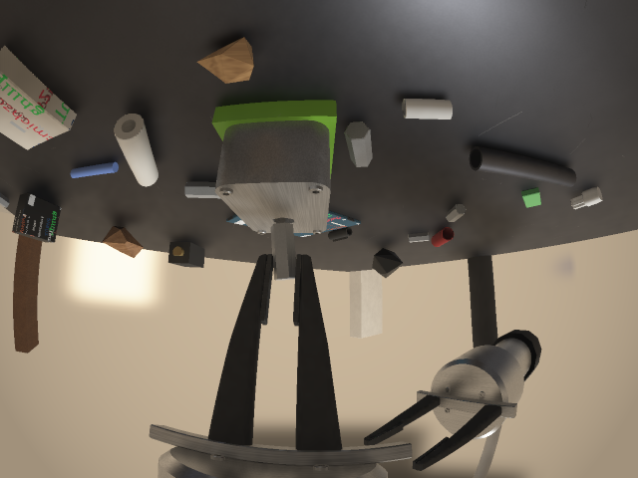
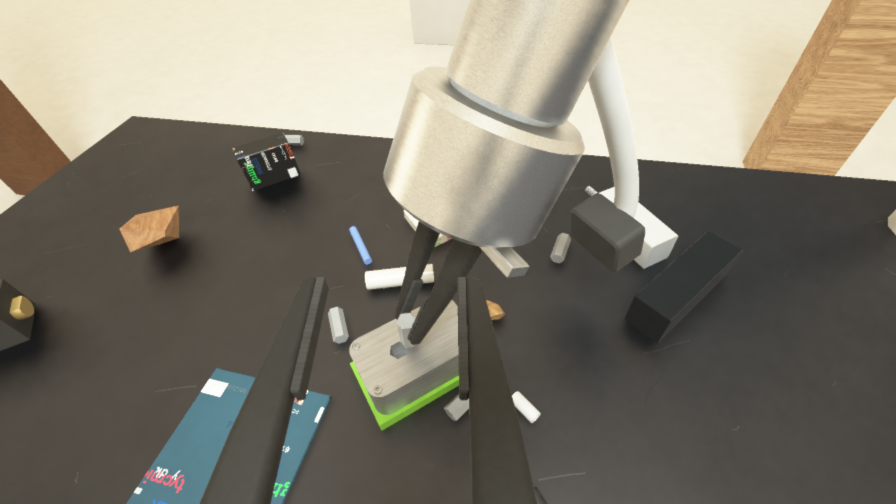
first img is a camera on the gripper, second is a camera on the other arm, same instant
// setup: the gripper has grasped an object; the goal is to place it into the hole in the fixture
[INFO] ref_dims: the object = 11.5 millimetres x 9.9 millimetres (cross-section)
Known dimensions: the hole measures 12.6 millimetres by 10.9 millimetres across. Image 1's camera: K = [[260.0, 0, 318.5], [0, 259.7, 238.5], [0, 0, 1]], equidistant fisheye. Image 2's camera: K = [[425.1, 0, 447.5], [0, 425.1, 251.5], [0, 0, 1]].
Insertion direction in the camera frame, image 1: [0.00, -0.98, 0.21]
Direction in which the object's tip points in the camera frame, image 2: [0.00, 0.60, 0.80]
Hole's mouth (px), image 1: (283, 220)
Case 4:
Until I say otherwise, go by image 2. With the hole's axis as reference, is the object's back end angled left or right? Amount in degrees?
1° right
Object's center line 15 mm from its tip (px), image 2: (407, 329)
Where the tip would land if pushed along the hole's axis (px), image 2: (410, 344)
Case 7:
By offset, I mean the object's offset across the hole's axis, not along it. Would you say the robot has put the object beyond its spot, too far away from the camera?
Yes
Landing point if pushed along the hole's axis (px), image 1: (281, 216)
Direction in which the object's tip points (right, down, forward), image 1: [-0.10, -0.97, 0.21]
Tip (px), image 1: (281, 225)
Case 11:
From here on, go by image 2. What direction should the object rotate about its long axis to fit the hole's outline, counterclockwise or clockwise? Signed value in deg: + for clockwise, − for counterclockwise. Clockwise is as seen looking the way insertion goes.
-23
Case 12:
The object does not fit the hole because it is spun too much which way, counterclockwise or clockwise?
clockwise
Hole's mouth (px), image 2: (398, 350)
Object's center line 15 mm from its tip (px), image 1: (283, 255)
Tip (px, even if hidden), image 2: (409, 340)
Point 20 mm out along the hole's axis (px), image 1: (282, 258)
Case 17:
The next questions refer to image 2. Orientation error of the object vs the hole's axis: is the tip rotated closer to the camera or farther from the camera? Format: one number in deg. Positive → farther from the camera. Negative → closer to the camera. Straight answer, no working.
6
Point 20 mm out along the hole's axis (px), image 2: (394, 333)
